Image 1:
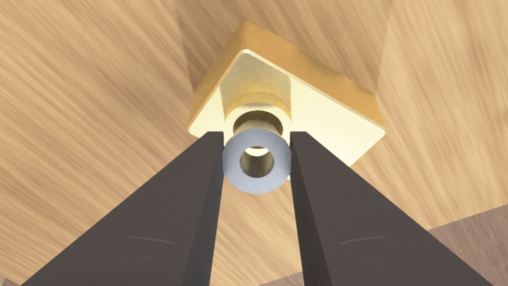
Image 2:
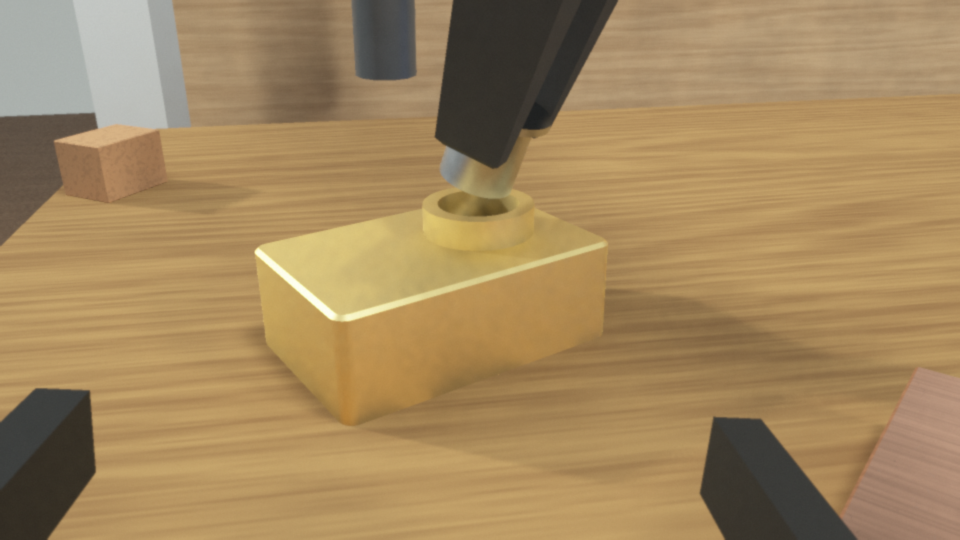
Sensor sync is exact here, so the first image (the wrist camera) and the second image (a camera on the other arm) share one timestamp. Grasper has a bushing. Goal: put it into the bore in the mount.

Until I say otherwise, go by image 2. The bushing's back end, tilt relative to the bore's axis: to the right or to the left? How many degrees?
Right, 18°
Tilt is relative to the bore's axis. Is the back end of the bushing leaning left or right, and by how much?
Right, 18°
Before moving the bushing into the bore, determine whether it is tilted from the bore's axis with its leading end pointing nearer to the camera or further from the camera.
Further
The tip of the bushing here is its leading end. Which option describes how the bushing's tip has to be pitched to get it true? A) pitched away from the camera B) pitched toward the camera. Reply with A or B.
B
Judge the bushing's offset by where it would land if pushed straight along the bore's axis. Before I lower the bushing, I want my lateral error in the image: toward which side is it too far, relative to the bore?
The left.
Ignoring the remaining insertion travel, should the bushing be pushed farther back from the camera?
No.
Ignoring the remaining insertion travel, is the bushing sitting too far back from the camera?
Yes.
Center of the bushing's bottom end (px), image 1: [256, 141]
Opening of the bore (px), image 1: [257, 130]
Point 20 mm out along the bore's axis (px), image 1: [257, 162]
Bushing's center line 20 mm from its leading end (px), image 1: [256, 160]
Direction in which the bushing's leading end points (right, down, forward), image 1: [0.00, -0.37, 0.93]
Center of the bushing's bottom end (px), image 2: [475, 178]
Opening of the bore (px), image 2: [478, 202]
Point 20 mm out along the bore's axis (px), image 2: [477, 127]
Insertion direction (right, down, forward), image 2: [0.01, 0.92, 0.40]
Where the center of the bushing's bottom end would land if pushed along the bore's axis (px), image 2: [475, 201]
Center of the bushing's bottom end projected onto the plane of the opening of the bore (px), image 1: [257, 131]
